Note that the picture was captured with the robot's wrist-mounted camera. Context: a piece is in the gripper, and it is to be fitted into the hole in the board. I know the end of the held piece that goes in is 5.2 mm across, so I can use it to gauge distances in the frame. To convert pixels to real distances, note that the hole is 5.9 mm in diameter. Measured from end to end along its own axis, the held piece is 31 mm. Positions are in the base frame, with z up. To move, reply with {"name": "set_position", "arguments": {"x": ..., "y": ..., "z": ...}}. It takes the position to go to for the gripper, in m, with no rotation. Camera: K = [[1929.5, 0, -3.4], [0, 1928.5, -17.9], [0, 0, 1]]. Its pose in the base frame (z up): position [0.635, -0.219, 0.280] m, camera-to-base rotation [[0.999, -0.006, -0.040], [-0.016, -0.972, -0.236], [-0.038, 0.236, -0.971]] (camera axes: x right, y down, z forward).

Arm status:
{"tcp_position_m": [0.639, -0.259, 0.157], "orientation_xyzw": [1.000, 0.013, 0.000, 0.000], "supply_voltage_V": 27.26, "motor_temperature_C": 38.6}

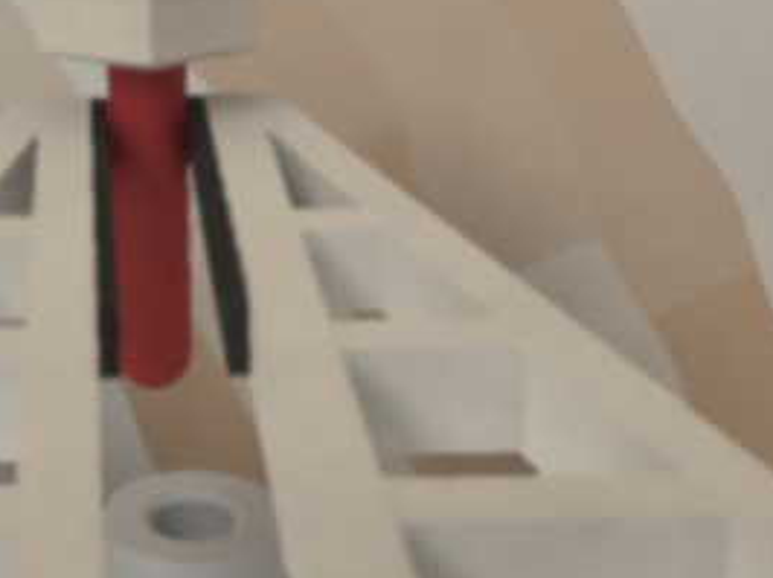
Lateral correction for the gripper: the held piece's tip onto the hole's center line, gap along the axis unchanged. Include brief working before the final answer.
Now at [0.639, -0.259, 0.157]
Move by [0.002, 0.000, 0.000]
x: 0.639 + 0.002 = 0.641
y: -0.259 + 0.000 = -0.259
z: 0.157 + 0.000 = 0.157
Answer: {"name": "set_position", "arguments": {"x": 0.641, "y": -0.259, "z": 0.157}}
